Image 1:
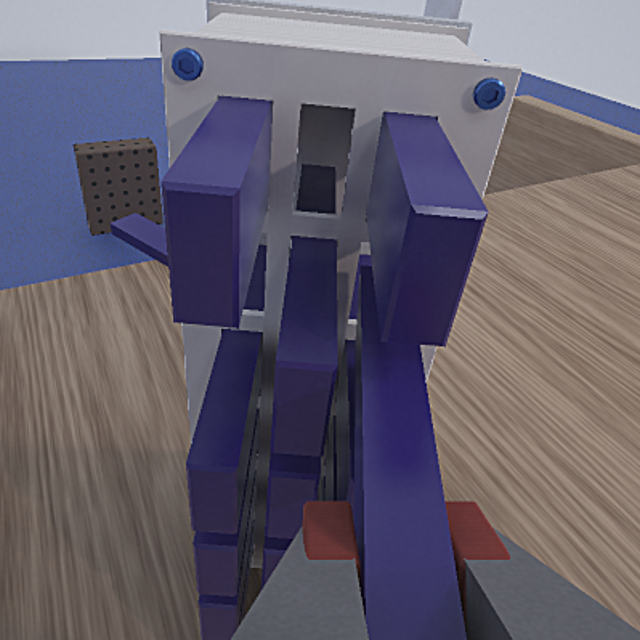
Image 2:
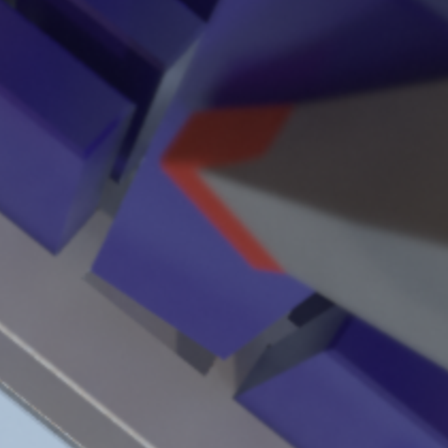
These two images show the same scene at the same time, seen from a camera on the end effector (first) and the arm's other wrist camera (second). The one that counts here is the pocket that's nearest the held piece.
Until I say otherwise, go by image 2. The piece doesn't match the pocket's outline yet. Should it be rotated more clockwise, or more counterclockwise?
It should be rotated more clockwise.

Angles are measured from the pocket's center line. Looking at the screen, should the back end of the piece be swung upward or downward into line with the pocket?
downward
